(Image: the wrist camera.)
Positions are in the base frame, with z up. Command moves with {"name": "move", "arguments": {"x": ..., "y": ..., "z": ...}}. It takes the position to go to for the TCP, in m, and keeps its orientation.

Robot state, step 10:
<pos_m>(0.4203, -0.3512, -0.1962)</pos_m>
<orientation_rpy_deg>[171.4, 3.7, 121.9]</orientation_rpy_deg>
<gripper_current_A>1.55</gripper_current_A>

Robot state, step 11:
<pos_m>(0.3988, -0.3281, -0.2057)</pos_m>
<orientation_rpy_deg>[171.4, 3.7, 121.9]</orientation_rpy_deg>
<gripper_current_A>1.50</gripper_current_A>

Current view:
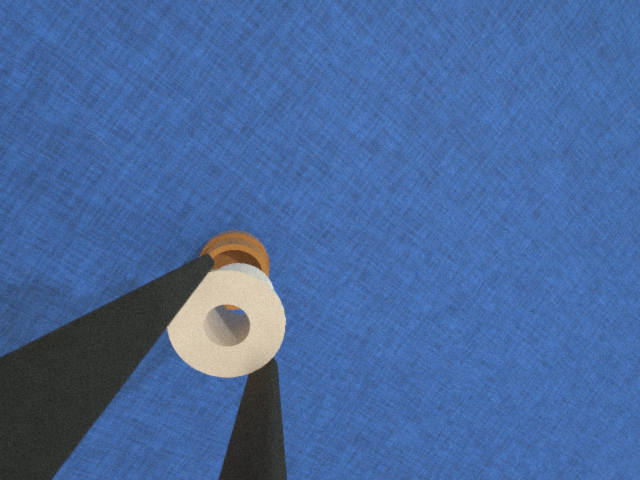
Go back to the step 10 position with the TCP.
{"name": "move", "arguments": {"x": 0.4203, "y": -0.3512, "z": -0.1962}}
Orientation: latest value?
[171.4, 3.7, 121.9]
